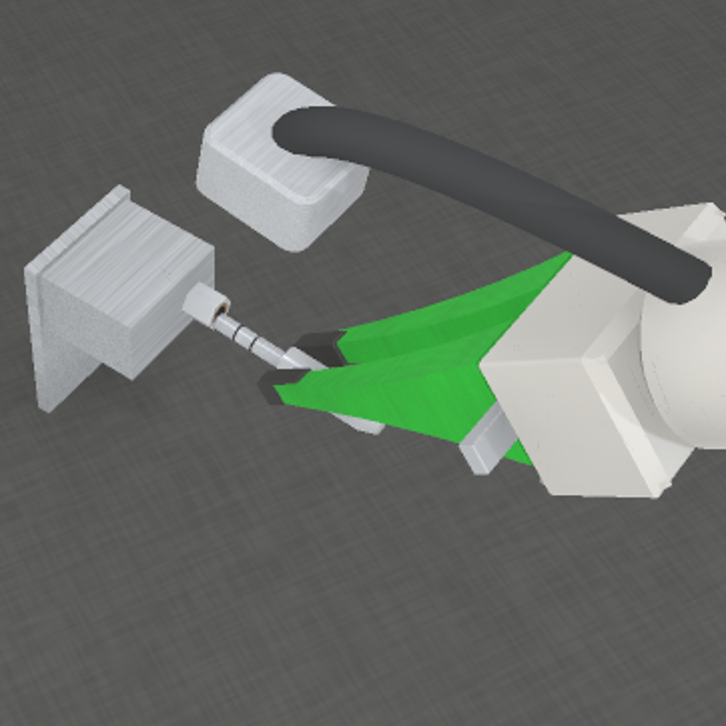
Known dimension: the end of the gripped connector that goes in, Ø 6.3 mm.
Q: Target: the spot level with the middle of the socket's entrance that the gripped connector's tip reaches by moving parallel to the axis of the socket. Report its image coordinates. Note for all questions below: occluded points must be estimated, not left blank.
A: x=216, y=319
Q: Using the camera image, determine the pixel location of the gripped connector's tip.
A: x=217, y=319
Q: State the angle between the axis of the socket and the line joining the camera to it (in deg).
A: 67
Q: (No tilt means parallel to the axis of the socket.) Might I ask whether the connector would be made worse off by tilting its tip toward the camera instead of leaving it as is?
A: Yes
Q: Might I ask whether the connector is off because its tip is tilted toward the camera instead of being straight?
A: Yes
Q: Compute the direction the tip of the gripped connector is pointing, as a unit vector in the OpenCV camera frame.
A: [-0.80, -0.50, 0.32]
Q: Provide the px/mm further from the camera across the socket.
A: 1.1
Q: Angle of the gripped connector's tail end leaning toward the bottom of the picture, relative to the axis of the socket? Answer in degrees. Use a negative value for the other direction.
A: 2
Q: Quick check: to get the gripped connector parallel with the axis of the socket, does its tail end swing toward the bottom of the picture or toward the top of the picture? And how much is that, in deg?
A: 2° up
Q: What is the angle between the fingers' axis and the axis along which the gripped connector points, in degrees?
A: 46
